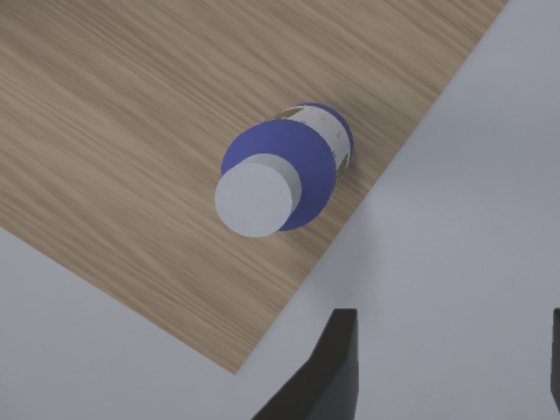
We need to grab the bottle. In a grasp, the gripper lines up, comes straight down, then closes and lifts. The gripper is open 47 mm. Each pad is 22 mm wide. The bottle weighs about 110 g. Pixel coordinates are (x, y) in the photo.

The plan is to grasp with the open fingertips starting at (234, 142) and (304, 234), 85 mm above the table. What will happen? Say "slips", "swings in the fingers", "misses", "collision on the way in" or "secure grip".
secure grip
